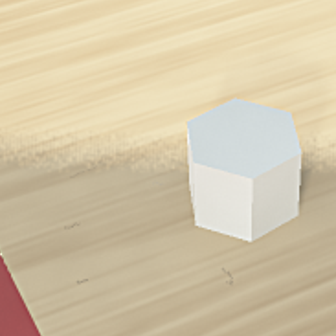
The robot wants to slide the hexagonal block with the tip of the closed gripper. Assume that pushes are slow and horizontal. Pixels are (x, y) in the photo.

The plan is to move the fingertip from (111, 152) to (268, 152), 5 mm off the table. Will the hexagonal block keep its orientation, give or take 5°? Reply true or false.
false
